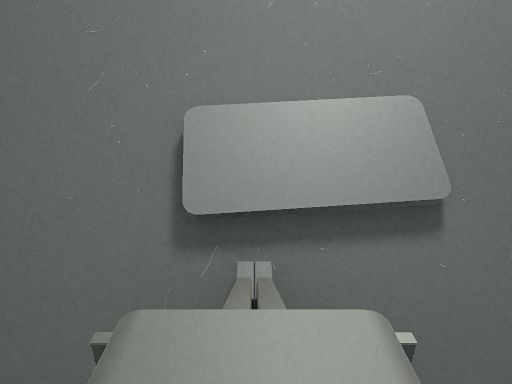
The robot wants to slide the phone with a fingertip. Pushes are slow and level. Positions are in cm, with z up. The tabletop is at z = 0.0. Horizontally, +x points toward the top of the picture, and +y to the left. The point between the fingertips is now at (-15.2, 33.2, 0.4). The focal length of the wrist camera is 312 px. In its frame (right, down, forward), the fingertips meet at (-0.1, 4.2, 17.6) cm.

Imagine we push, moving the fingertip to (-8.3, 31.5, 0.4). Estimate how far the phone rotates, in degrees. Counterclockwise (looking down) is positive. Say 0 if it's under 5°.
-13
